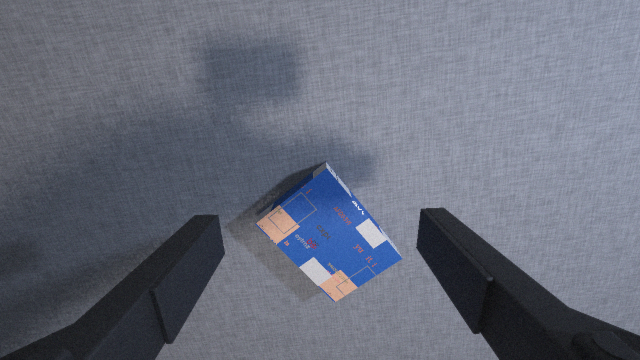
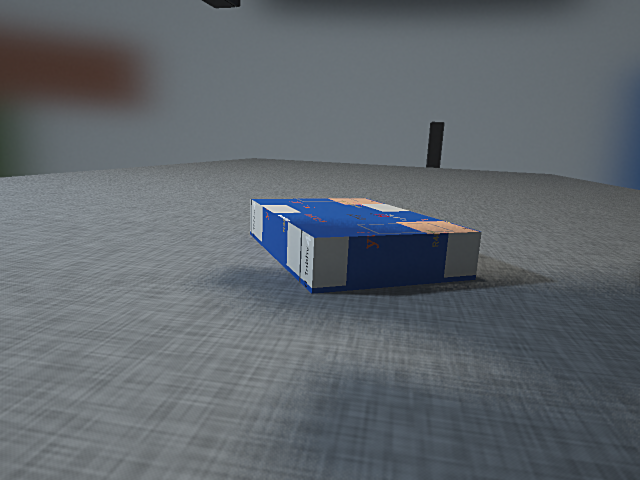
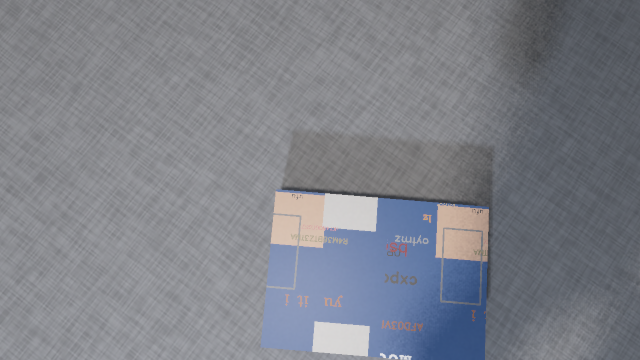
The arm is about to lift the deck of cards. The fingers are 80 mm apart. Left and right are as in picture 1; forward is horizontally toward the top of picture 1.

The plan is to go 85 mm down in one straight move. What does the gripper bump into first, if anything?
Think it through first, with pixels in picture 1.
Path of the gripper's tip: (320, 231) to (318, 171)
Height above the table: 93 mm to 8 mm
Nothing is in the way.
Answer: Nothing
